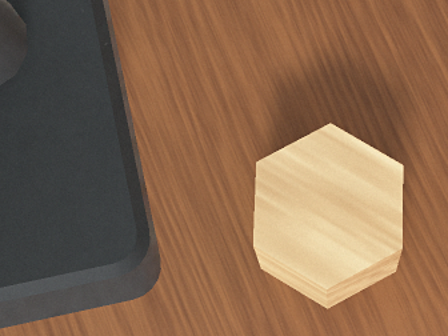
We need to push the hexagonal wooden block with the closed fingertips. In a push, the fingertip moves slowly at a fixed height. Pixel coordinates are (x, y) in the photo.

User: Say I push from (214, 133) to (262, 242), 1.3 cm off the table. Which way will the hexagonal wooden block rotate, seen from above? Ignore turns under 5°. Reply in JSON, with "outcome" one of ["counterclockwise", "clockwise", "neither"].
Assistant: {"outcome": "counterclockwise"}
